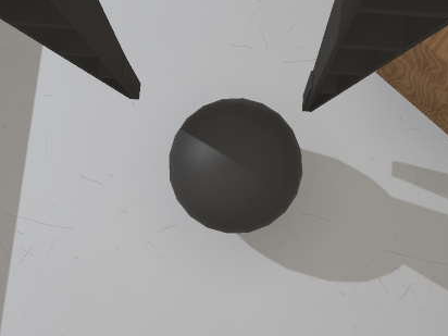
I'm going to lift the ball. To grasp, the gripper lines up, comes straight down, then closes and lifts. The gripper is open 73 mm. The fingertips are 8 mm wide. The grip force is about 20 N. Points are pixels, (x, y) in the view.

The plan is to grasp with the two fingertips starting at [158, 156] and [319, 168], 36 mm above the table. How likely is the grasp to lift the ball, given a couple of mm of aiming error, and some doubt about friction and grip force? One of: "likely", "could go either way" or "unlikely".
likely
